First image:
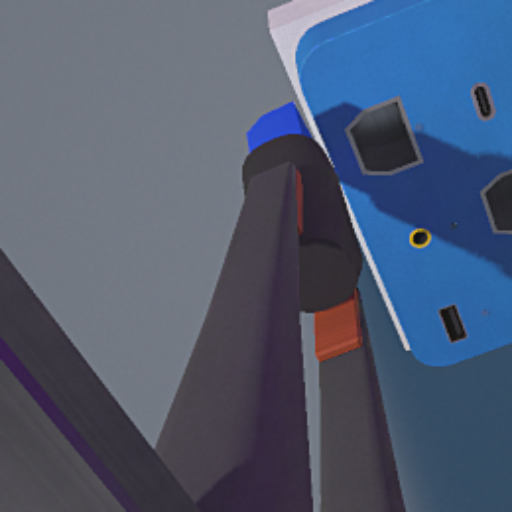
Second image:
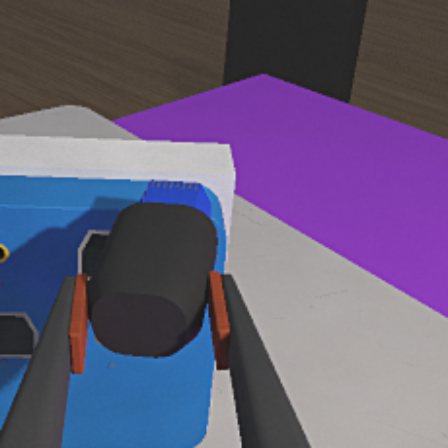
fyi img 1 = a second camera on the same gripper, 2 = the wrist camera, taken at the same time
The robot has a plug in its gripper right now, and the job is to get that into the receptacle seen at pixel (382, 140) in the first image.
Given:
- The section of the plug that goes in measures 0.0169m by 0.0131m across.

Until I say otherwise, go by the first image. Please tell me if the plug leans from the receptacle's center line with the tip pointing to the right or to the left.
Left
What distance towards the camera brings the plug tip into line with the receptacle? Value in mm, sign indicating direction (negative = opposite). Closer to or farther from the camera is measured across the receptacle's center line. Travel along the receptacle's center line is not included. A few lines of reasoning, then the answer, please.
The first image: tip at [282, 140], receptacle at [382, 140]
The second image: tip at [176, 205], receptacle at [114, 256]
Let g be the gap along the axis, d the offset away from the first image's camera, and s the offset to the right in the first image
s ≈ -23.5 mm
In the first image it looks -8.6 mm out along the axis: 0.41 g + 0.9 d + 0.12 s = -8.6
In the second image it looks -13.0 mm out along the axis: 0.52 g - 0.09 d + 0.85 s = -13.0
Solving: g = 11.4 mm, d = -11.6 mm
Final answer: -11.6
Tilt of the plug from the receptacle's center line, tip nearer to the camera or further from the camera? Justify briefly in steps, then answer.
If it were straight, the plug would be seen about 23° from end-on
It's seen about 32° from end-on
Its back end leans 32 - 23 = 9° further from the camera, so its tip points nearer to the camera
Final answer: Nearer
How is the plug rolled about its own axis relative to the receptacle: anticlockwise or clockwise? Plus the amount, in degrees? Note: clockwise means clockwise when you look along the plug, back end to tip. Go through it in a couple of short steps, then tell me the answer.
Across its tip, its midline runs from [257, 151] to [308, 128]
Matched to the receptacle, that would run from [256, 150] to [308, 130]
So it's rolled about 3° anticlockwise
Final answer: 3 deg anticlockwise
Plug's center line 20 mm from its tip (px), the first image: [293, 189]
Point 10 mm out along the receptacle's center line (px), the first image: [388, 156]
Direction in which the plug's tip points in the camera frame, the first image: [-0.17, -0.60, 0.79]
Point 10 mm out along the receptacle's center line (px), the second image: [113, 277]
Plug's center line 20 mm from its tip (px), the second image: [162, 248]
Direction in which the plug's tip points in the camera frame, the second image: [0.14, -0.53, 0.83]
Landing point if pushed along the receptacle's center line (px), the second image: [174, 184]
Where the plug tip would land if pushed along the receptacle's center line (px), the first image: [280, 122]
